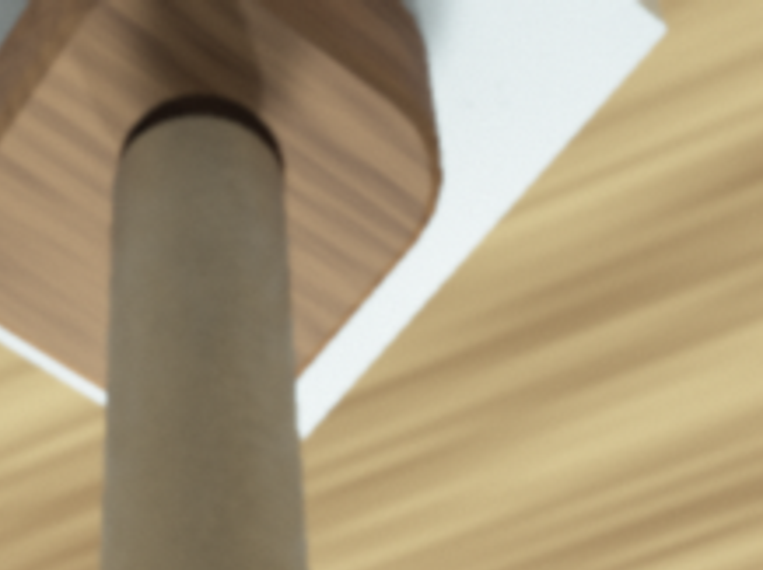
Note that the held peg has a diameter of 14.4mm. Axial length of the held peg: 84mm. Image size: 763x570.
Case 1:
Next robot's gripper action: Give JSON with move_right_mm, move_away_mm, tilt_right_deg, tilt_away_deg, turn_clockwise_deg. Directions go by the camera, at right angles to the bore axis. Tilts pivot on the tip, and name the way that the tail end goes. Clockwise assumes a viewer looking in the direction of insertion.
{"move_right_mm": 0.2, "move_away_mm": 2.2, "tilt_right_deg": -2, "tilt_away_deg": -7, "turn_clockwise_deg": 0}

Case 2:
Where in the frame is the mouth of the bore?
(201, 175)

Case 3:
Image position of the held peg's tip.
(198, 188)

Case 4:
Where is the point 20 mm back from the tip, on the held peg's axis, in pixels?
(200, 335)

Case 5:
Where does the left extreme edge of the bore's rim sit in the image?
(117, 169)

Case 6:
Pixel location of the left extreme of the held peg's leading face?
(124, 185)

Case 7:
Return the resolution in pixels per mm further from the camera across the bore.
10.8

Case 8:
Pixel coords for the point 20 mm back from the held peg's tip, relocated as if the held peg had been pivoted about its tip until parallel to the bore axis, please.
(192, 309)

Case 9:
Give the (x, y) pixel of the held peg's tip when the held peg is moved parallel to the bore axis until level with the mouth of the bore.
(200, 150)
